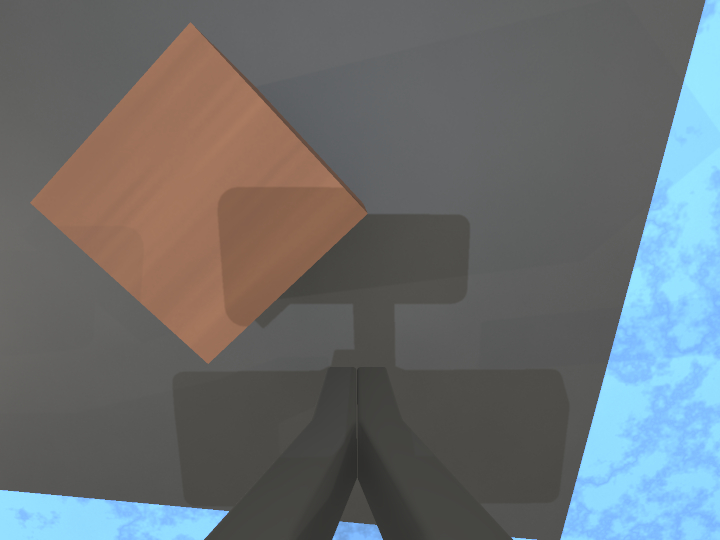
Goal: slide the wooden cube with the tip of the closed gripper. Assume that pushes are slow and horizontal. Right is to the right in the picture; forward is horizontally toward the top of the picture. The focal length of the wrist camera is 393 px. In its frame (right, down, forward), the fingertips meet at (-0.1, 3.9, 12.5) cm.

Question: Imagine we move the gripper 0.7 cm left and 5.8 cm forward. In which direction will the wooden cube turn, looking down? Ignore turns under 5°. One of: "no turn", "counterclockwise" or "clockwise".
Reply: counterclockwise

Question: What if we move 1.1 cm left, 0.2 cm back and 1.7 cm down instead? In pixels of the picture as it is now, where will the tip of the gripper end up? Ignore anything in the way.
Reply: (324, 374)

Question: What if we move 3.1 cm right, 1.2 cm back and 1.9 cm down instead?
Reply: (441, 396)
